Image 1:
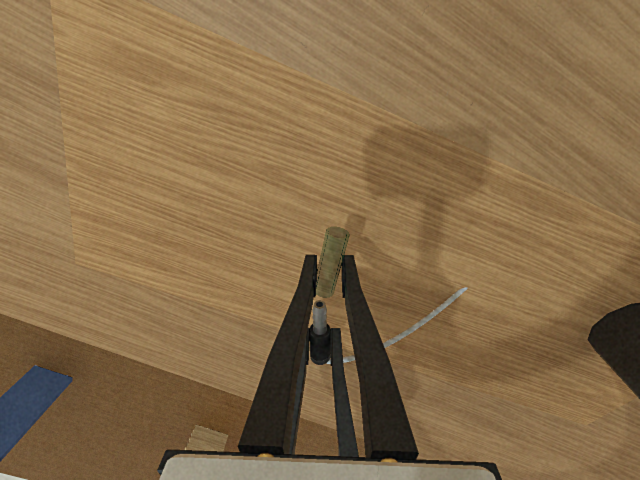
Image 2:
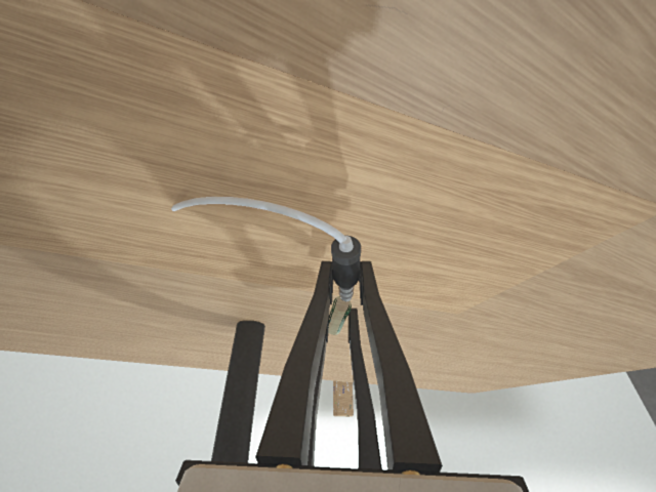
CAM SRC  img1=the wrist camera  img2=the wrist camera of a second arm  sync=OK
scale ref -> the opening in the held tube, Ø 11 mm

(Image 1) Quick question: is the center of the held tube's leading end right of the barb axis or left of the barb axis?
Right
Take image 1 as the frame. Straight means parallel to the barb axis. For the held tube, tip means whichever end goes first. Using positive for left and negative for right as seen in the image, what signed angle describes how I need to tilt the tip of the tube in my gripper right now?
-10°
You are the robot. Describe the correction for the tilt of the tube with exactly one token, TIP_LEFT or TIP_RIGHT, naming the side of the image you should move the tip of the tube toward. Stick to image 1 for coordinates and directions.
TIP_RIGHT
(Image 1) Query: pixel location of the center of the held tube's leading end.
[323, 290]
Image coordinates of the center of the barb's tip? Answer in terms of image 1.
[319, 304]
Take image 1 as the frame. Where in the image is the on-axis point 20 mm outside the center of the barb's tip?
[319, 282]
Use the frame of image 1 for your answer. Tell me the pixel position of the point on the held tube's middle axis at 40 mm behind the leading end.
[335, 242]
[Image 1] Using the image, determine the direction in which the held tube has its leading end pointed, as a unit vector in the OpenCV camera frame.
[-0.17, 0.82, 0.54]
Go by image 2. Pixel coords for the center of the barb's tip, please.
[346, 296]
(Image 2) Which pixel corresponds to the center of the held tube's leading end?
[342, 304]
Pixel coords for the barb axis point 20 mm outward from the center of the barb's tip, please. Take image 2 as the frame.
[346, 308]
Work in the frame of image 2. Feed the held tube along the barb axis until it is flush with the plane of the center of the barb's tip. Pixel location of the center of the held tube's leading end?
[342, 296]
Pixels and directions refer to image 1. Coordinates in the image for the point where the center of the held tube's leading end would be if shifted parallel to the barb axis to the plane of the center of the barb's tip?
[323, 304]
